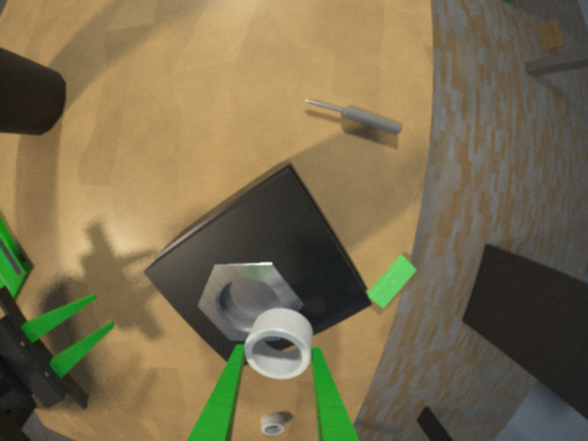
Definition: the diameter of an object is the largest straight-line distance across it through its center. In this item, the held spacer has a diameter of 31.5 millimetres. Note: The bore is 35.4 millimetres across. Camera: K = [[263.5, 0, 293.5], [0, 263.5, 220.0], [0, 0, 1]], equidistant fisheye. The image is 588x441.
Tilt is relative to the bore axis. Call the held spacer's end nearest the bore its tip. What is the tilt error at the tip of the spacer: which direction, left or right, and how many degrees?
Right, 8.2°
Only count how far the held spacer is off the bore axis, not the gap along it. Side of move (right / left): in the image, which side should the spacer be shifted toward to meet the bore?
Left
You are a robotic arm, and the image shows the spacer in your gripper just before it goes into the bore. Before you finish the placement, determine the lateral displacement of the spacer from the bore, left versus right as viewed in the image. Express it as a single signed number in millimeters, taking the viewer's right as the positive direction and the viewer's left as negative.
+20.2 mm
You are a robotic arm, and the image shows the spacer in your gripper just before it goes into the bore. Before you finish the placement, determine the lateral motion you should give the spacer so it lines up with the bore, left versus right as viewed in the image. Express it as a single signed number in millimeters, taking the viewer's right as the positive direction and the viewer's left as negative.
-20.2 mm
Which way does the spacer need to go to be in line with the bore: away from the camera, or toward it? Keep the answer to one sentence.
It needs to go toward the camera.
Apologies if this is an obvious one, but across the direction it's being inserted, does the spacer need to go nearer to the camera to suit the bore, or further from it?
nearer
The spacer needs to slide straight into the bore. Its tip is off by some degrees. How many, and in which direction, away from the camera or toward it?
5.6 degrees, away from the camera.
